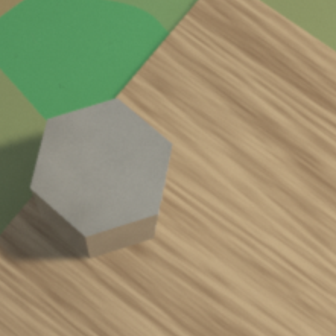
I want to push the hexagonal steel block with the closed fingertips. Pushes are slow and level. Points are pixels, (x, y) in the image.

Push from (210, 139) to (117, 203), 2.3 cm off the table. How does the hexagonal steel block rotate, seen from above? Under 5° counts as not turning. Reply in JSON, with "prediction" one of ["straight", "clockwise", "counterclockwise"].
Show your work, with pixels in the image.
In the image, it goes mostly left.
The center of mass is at (103, 181).
The push's line passes below the center of mass.
Pushing left, below the center of mass, turns it clockwise.
Answer: {"prediction": "clockwise"}
